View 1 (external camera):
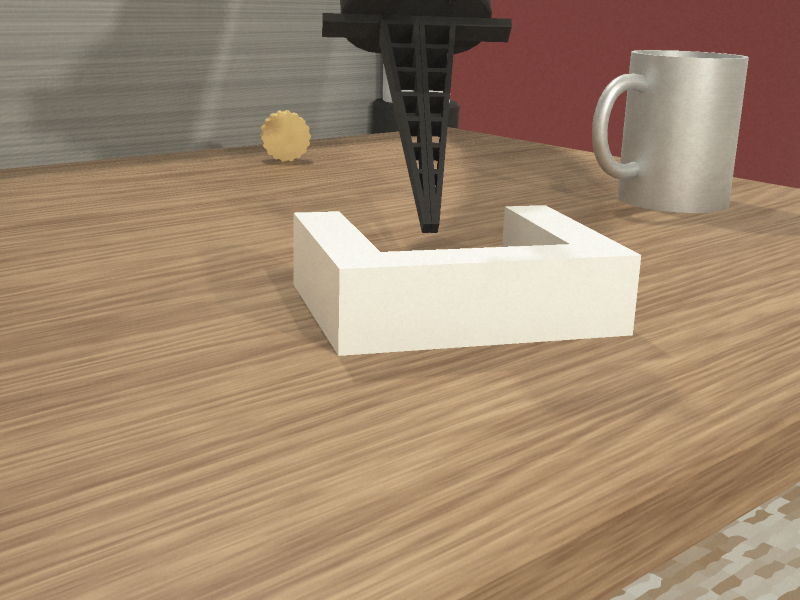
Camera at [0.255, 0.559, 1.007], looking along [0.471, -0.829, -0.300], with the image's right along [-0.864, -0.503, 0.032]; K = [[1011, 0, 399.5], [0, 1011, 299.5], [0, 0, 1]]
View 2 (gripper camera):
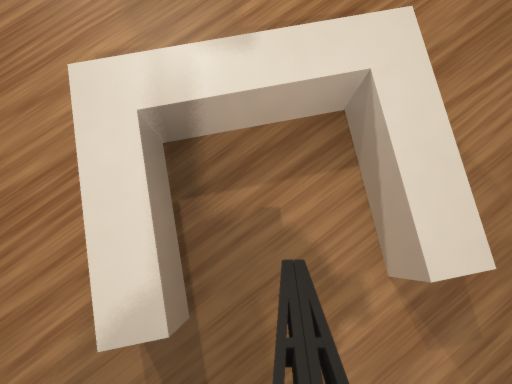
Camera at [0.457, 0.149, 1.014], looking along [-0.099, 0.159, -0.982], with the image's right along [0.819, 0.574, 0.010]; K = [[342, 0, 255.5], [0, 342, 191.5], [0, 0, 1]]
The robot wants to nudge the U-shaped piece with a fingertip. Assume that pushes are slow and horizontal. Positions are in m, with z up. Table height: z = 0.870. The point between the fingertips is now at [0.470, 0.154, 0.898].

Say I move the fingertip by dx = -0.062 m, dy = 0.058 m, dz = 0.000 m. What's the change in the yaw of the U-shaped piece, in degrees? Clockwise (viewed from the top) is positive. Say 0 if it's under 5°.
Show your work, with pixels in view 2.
The push goes from [292, 267] to [242, 42].
In view 2, it goes mostly up.
The center of mass is at [262, 146]. Projected to the push's height, it's at [263, 136].
The push's line passes through the center of mass.
Pushing up, through the center of mass, slides it with almost no turn.
Answer: 0
